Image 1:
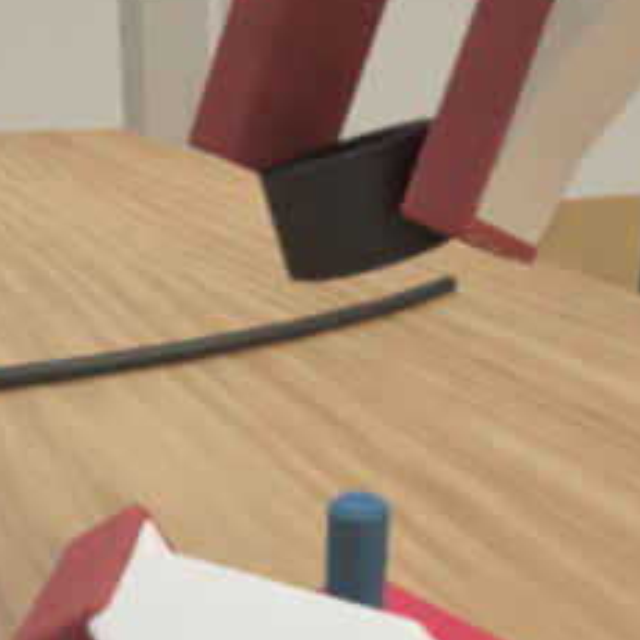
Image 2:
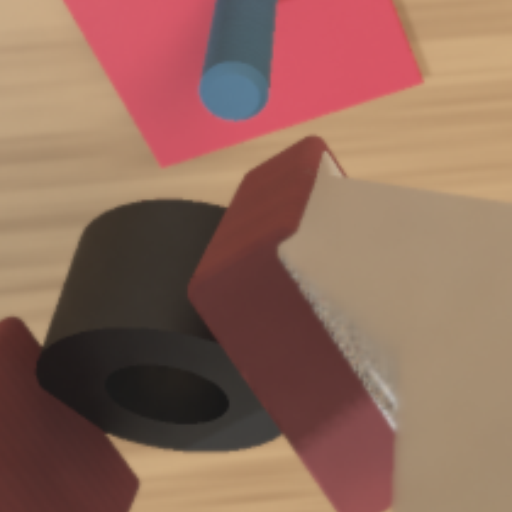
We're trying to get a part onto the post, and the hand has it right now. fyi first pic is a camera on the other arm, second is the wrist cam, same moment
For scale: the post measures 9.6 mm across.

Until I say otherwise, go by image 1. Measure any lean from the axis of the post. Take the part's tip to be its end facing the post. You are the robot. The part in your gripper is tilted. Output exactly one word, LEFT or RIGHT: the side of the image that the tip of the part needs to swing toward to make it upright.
LEFT
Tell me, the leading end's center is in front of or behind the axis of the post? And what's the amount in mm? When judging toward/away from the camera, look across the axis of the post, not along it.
behind, 1.4 mm
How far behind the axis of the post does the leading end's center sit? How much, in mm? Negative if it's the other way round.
1.4
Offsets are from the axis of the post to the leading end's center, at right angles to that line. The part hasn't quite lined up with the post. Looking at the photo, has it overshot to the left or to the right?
It has overshot to the right.
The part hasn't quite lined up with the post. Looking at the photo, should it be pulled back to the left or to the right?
It should be pulled back to the left.
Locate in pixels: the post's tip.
(359, 500)
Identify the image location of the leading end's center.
(376, 251)
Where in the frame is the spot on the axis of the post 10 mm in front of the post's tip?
(361, 438)
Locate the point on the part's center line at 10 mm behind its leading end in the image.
(357, 180)
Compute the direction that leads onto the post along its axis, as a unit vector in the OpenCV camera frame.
[-0.01, 0.92, 0.39]
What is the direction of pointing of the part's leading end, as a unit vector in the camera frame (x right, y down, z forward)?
[0.29, 0.89, 0.34]
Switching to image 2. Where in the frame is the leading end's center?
(198, 269)
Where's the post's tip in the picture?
(233, 96)
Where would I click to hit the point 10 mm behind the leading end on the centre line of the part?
(178, 353)
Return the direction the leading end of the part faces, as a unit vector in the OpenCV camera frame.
[0.08, -0.75, 0.66]
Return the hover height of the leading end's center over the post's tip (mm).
37.4 mm
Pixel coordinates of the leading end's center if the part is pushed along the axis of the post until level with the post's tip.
(226, 88)
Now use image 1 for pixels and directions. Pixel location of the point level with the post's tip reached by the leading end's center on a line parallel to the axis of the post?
(364, 497)
